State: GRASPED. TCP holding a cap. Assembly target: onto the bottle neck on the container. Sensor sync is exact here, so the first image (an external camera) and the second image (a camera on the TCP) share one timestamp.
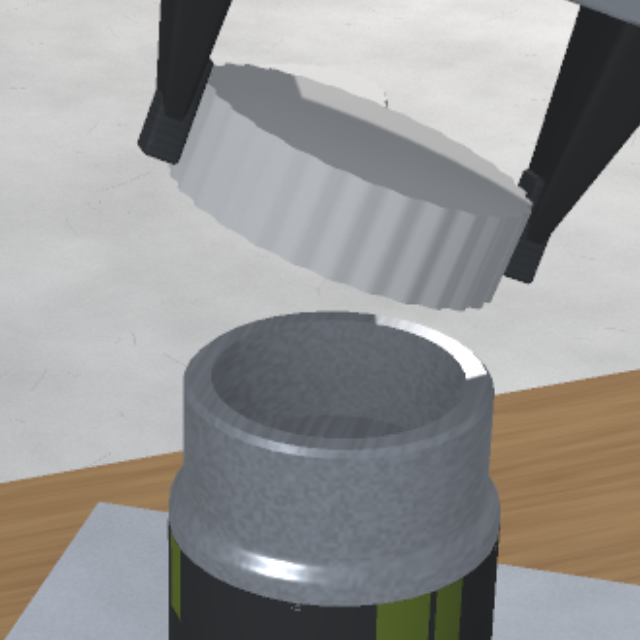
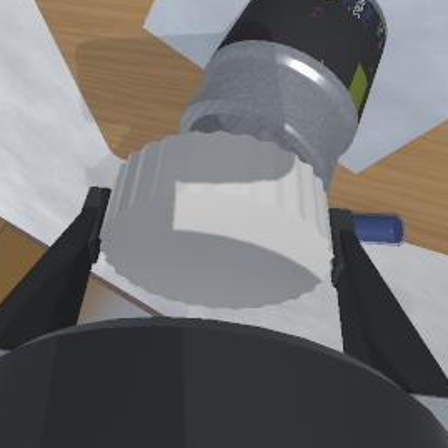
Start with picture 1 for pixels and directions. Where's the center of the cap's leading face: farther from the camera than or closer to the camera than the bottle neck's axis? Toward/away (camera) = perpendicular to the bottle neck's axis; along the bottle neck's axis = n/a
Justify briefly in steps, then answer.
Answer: Picture 1: leading end at [332, 228], bottle neck at [339, 376]
Picture 2: leading end at [218, 200], bottle neck at [247, 161]
Let g be the gap along the axis, d the offset away from picture 1's camera, and s the offset to the right in picture 1
s ≈ -1.9 mm
In picture 1 it looks 24.1 mm out along the axis: 0.89 g + 0.46 d = 24.1
In picture 2 it looks 12.8 mm out along the axis: 0.85 g - 0.53 d - 0.01 s = 12.8
Solving: g = 21.6 mm, d = 10.6 mm
So: Farther

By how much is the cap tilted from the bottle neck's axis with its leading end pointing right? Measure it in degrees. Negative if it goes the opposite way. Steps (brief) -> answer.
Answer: Leading end at [332, 228]
10 mm back along its center line: [355, 173]
If it were straight, that would be at [334, 171]
The difference has a component of 21.4 px right
At about 6.19 px/mm, that's 21.4 / 6.19 = 3.5 mm
Its rear end leans asin(3.5 / 10) = 20° that way, so its leading end points left
So: -20

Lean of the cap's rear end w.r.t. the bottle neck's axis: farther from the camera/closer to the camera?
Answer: Farther

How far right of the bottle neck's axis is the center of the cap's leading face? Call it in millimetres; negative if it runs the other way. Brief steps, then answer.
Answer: Leading end at [332, 228], bottle neck at [339, 376]
Gap along the axis ≈ 21.7 mm
Pushed straight on, it lands at [328, 347]
Its miss has a component of 11.2 px left
Scale that way ≈ 6.04 px/mm
Offset = 11.2 / 6.04 = 1.9 mm
So: -1.9

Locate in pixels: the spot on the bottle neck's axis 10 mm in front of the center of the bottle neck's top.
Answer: [341, 321]

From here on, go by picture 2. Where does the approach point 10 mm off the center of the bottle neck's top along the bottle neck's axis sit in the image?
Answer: [234, 186]

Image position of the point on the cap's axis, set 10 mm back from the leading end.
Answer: [216, 234]

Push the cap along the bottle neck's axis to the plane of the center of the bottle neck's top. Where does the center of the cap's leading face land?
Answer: [249, 141]
